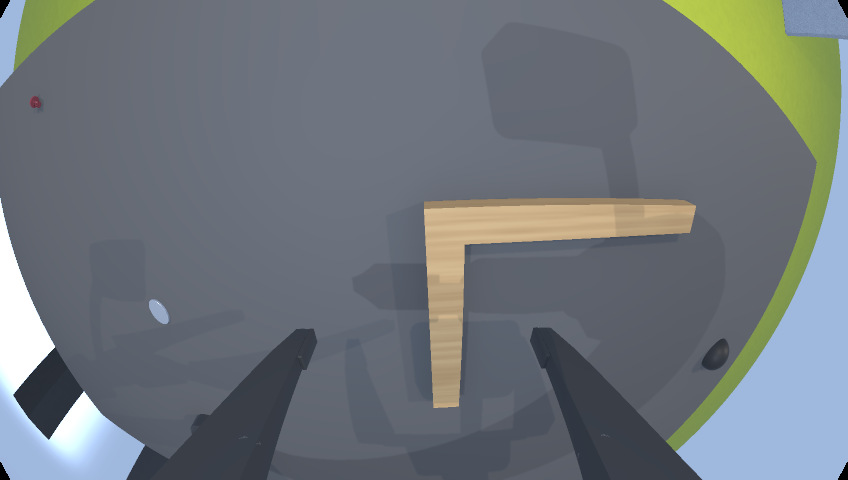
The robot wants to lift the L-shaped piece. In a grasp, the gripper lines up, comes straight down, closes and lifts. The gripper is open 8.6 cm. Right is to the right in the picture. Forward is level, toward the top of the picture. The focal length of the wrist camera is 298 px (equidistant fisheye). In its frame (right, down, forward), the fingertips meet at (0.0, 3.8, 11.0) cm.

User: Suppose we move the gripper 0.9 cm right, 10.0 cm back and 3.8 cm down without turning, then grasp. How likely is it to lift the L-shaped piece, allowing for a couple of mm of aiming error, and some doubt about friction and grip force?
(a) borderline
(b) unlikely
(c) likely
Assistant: b
